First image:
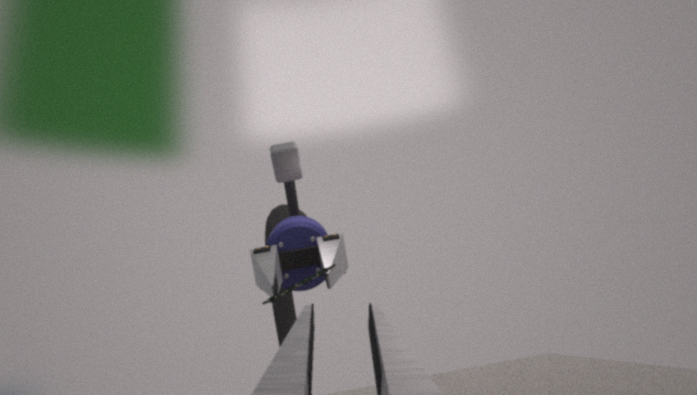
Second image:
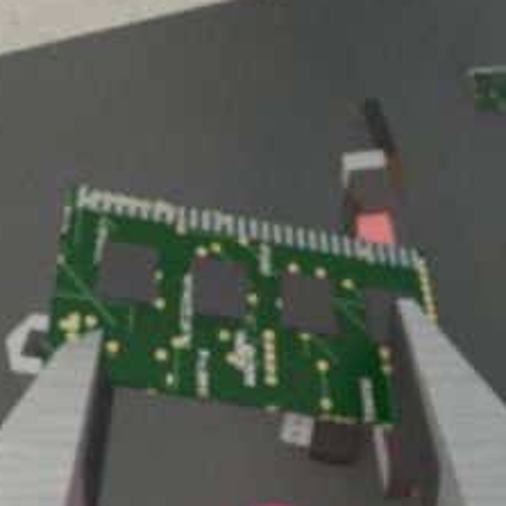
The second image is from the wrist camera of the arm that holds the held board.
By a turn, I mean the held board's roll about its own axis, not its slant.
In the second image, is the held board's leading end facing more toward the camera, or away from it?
Away
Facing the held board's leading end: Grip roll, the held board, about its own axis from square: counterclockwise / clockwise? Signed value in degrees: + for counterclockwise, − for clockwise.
+17.4
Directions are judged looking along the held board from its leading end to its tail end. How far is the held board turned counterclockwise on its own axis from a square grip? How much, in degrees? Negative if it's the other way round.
+17.4
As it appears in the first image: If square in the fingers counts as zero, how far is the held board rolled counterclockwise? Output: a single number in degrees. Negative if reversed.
+17.4
